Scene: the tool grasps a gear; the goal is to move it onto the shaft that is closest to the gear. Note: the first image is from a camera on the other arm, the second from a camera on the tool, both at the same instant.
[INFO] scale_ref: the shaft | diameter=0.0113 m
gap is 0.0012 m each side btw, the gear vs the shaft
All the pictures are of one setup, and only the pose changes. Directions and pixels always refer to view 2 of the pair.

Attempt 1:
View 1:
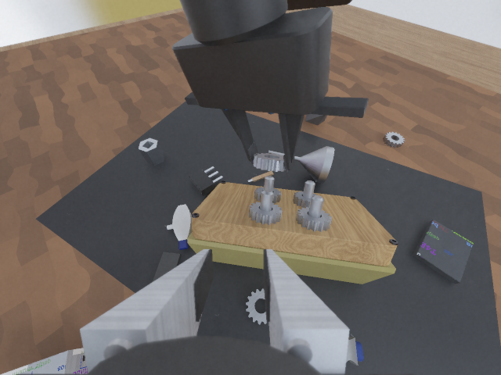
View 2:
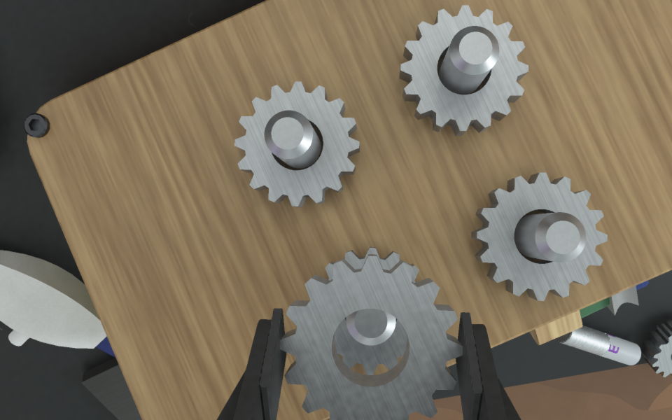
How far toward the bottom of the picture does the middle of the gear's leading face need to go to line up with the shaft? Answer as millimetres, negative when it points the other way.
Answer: 0.0
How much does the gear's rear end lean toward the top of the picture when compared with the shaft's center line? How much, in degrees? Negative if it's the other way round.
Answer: 0
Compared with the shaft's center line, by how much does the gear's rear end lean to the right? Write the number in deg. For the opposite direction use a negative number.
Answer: 0
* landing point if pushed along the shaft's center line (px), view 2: (370, 321)
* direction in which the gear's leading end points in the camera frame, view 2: [0.05, 0.03, 1.00]

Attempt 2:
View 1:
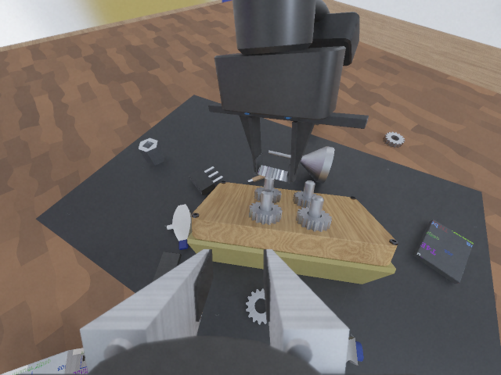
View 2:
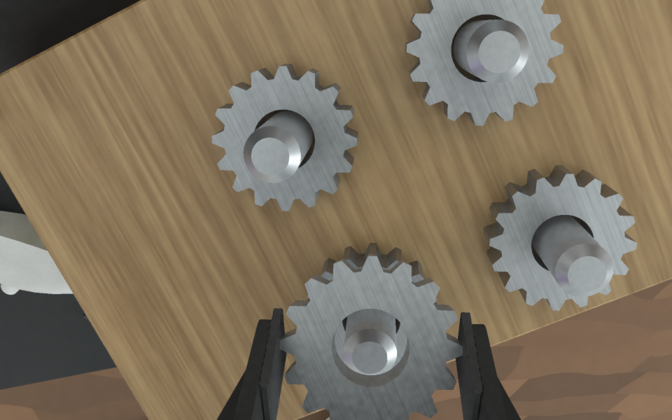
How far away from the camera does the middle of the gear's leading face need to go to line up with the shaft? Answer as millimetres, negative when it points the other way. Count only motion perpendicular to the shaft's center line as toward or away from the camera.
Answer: 9.4
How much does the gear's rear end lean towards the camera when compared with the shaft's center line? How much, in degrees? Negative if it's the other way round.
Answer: 17
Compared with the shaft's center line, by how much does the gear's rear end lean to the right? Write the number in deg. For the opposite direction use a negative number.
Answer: 0
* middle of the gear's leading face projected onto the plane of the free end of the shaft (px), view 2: (371, 316)
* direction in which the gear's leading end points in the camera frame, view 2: [0.05, 0.03, 1.00]

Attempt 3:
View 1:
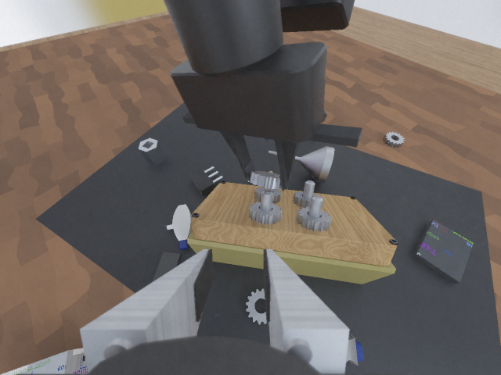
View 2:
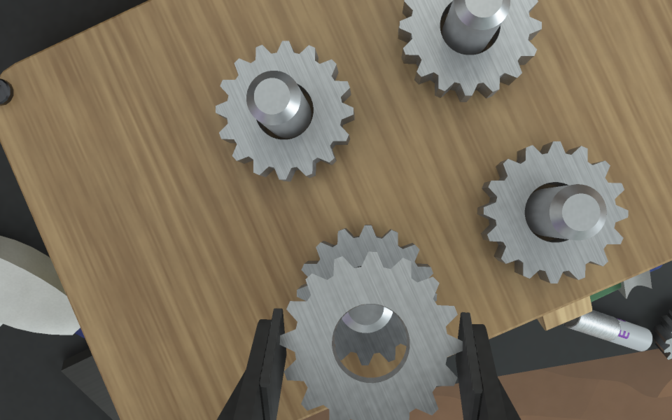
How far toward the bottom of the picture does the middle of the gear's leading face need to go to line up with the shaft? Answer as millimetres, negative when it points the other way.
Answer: -5.2
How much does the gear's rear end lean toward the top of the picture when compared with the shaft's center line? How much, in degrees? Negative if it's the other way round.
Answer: 8
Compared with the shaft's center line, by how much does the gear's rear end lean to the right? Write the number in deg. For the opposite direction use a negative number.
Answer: 0
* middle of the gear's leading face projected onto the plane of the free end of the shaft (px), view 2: (370, 332)
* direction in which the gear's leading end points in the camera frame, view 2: [0.05, 0.15, 0.99]

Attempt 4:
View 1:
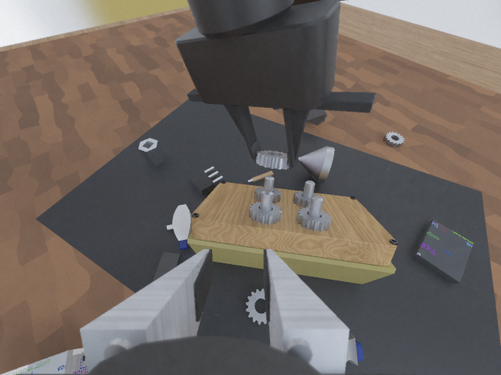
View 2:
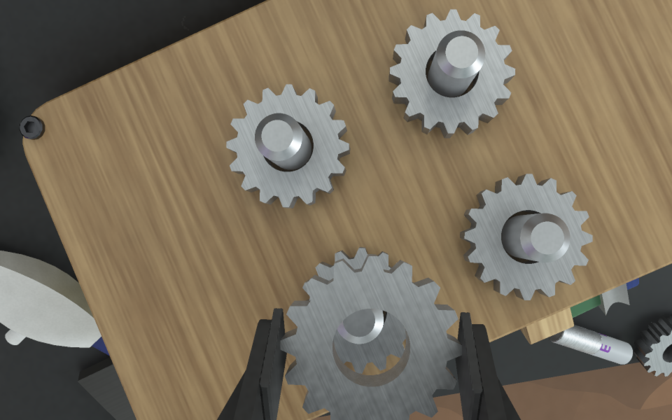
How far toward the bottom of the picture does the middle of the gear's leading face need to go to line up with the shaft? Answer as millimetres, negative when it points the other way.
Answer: 0.2
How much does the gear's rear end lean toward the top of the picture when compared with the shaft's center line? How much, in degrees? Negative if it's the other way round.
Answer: 0
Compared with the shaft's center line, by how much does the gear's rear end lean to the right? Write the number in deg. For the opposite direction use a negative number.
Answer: 2
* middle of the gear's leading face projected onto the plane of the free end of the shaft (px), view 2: (370, 320)
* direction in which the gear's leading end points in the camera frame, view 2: [0.03, 0.03, 1.00]

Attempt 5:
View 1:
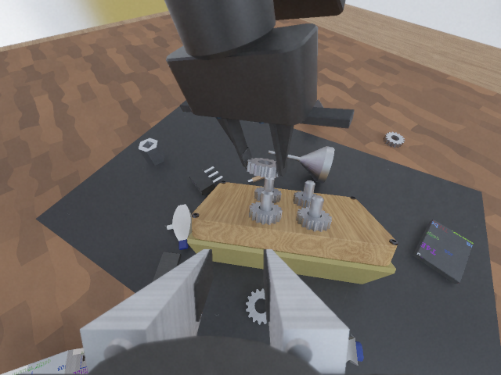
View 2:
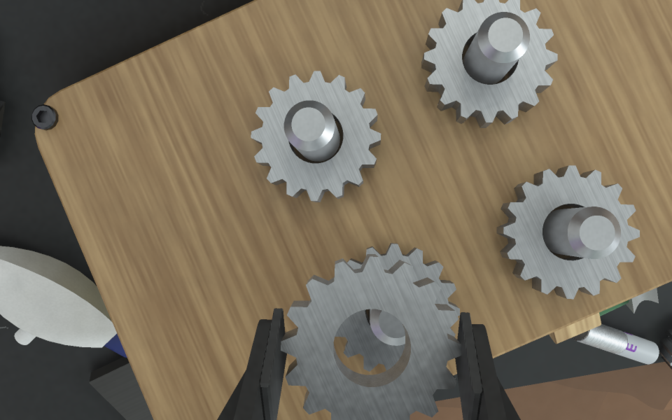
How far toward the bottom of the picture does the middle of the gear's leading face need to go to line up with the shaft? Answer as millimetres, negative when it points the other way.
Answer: -0.9
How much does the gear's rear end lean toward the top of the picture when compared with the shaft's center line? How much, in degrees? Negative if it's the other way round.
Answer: 0
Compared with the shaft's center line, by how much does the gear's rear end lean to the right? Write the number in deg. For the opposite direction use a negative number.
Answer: 3
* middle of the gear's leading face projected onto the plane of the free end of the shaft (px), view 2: (369, 325)
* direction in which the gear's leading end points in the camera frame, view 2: [0.00, 0.02, 1.00]

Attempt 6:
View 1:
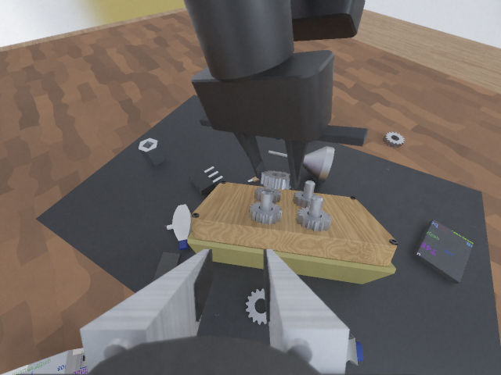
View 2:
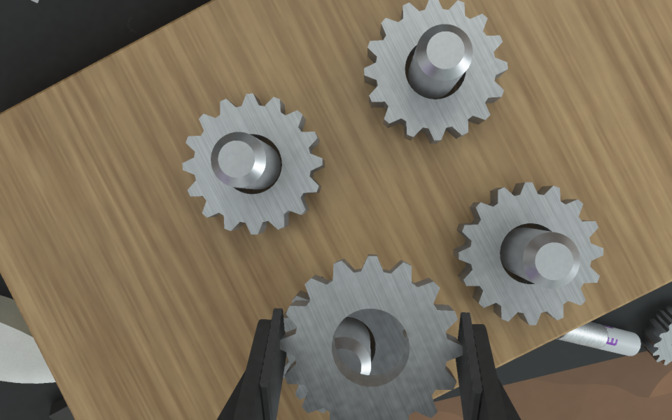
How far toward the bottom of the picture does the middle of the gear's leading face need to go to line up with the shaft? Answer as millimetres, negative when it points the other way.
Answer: 7.0
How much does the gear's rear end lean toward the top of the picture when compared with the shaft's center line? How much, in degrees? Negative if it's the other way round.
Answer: 2
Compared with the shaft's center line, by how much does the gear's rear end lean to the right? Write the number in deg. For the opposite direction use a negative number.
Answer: -1
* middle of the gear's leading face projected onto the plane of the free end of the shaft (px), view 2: (370, 332)
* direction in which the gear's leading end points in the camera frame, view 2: [0.05, 0.03, 1.00]
